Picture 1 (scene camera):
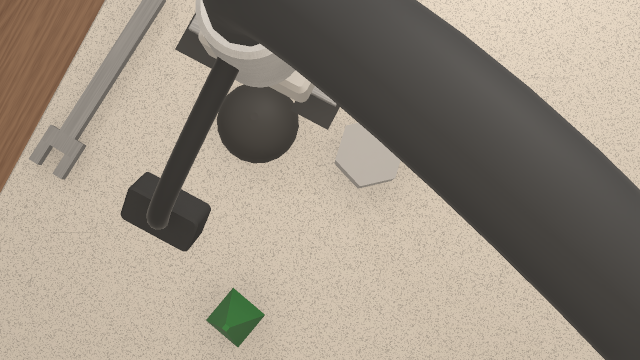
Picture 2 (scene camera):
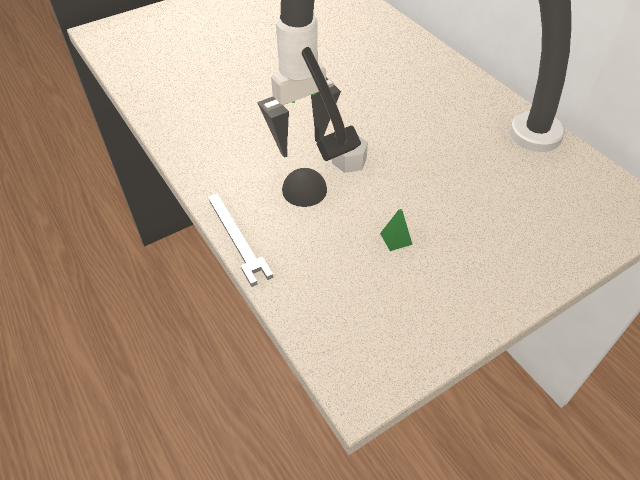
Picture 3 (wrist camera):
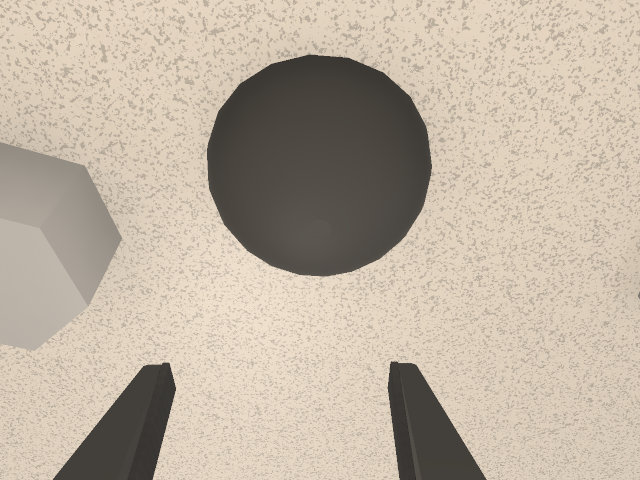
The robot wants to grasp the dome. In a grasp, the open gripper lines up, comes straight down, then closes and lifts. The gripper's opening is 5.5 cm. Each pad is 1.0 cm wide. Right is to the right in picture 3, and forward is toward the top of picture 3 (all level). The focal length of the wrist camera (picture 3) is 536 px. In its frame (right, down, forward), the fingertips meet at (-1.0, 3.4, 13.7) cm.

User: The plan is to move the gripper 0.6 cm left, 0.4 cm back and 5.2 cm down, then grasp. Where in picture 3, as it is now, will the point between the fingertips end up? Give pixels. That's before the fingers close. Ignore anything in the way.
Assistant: (272, 258)

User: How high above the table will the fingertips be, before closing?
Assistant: 1.5 cm

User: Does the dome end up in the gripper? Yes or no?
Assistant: No

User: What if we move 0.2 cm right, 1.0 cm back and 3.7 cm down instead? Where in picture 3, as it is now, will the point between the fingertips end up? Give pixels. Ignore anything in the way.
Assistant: (295, 304)

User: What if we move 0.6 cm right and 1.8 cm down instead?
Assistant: (304, 324)

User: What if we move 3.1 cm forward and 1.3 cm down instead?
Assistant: (278, 244)

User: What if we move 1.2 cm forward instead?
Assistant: (279, 342)
